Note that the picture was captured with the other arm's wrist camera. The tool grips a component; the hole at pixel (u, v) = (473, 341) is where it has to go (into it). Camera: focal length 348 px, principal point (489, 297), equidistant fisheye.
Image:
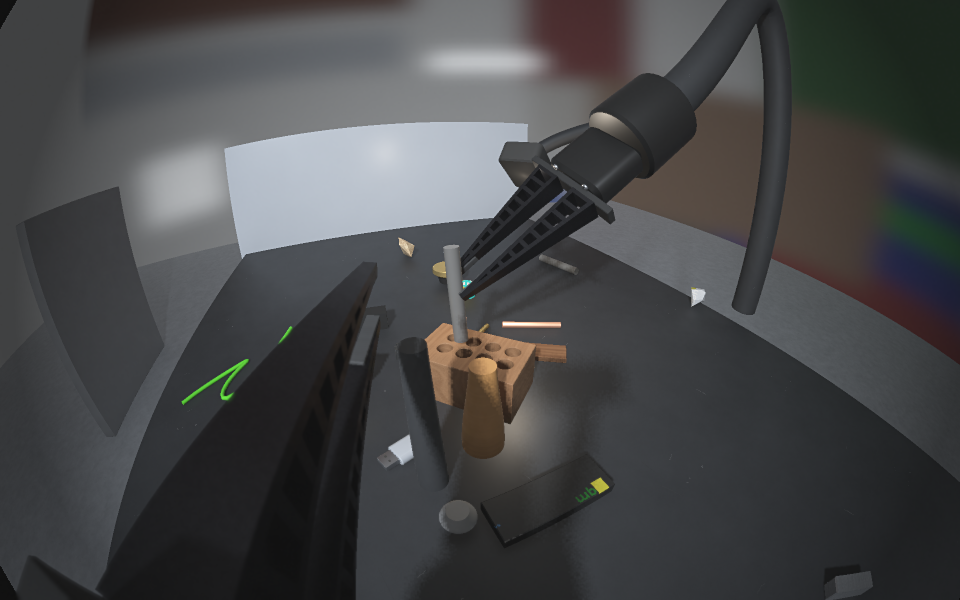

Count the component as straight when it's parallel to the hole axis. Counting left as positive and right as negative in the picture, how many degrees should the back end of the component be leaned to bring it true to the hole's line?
-4°

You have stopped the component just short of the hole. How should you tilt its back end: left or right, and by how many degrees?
Right, 4°

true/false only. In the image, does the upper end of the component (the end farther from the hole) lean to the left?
true

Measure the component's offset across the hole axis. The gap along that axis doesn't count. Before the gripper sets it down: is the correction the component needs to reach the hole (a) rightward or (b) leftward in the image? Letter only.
a

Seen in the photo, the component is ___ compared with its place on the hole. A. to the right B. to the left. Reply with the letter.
B

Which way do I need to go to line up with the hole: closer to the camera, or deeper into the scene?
Deeper into the scene.

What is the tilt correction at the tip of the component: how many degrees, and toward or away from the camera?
3° away from the camera

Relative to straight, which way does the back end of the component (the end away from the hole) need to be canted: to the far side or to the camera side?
Camera side

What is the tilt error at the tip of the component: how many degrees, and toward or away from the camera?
3° toward the camera
